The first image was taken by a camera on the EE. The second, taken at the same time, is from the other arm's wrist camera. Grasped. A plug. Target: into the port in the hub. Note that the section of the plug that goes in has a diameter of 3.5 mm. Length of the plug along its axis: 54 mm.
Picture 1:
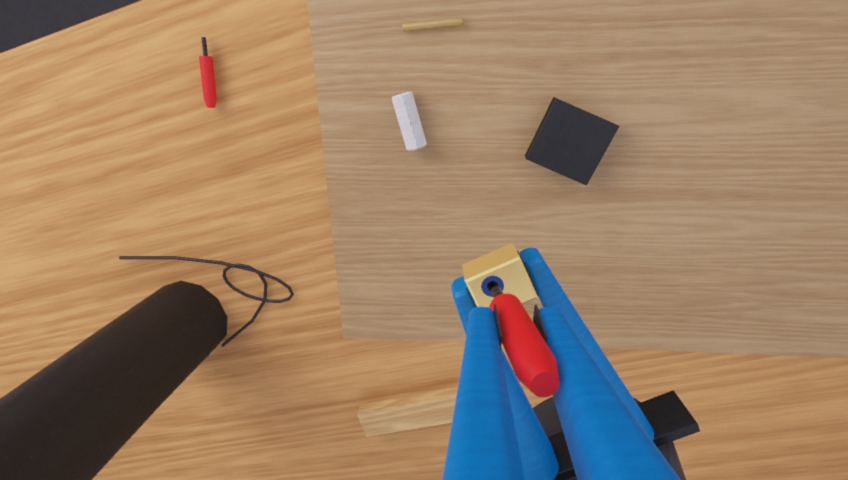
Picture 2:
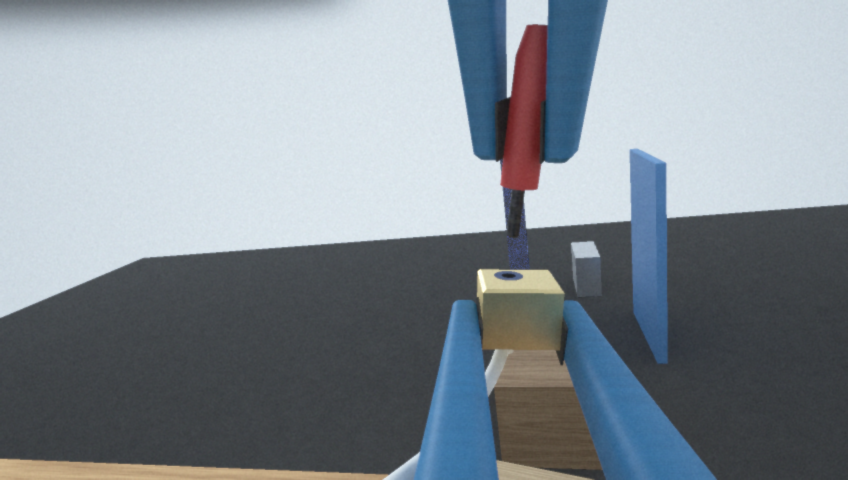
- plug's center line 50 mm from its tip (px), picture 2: (537, 42)
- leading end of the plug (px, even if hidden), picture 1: (495, 290)
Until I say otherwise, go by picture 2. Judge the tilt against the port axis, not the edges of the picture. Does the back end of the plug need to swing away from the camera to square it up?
Yes
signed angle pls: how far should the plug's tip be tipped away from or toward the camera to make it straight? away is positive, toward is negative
-2°
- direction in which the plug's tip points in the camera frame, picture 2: [-0.07, 0.95, 0.30]
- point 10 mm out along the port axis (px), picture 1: (496, 297)
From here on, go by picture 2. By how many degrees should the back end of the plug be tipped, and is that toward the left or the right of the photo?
4°, toward the left.
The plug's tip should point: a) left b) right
b
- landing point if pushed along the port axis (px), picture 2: (510, 272)
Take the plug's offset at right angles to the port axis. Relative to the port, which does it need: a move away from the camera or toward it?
toward
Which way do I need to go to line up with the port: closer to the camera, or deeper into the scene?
Closer to the camera.
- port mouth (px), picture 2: (508, 275)
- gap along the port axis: 10.5 mm
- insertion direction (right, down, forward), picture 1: [0.02, -0.29, 0.96]
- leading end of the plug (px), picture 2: (512, 236)
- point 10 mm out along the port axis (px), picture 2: (510, 240)
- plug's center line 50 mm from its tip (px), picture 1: (540, 375)
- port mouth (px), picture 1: (492, 286)
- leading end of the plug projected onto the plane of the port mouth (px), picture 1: (492, 278)
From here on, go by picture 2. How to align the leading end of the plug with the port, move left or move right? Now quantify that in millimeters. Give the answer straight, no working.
left, 0.5 mm
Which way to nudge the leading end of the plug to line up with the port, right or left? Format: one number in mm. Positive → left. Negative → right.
0.5
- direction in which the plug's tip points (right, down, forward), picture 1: [-0.06, -0.29, 0.95]
